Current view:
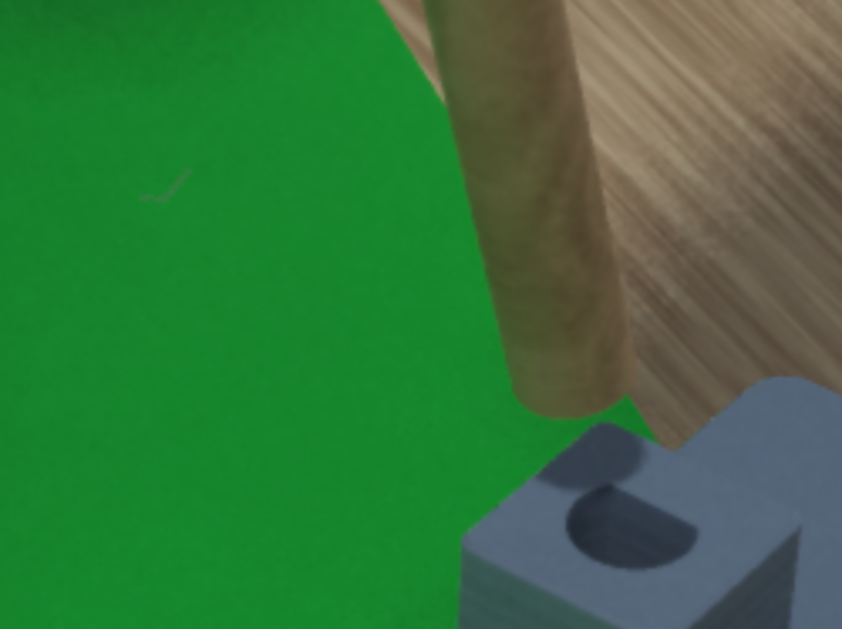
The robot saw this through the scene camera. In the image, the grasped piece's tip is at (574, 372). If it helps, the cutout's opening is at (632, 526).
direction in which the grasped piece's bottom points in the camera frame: [0.23, 0.63, 0.74]
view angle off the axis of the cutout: 50 degrees
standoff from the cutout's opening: 9.9 mm
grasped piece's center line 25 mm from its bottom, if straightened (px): (596, 49)
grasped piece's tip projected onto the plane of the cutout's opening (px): (566, 490)
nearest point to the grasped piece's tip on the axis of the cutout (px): (641, 407)

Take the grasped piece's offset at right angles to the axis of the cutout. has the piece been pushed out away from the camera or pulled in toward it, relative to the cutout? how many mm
pushed out away from the camera, 3.1 mm

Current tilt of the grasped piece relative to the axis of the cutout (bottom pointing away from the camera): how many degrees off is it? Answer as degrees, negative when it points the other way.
8

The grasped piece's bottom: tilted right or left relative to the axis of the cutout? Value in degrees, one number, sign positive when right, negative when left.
11

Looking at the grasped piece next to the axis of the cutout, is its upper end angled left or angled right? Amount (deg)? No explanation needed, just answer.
left, 11 degrees
